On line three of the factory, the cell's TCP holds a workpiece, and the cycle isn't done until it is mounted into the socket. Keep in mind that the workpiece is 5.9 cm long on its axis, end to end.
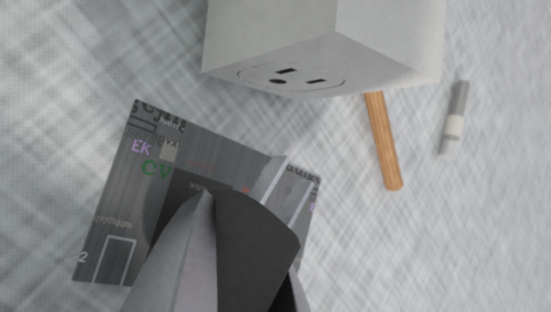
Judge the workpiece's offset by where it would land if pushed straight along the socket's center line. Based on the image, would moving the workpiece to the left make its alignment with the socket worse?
No

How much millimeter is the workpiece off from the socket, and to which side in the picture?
0.8 mm to the right

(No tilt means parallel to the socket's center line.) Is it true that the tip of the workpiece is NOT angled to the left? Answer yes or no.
yes

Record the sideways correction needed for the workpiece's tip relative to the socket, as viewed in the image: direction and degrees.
Left, 23.4°

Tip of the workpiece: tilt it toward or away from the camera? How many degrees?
Toward, 22.1°

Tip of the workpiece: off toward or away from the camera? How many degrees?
Away, 22.1°
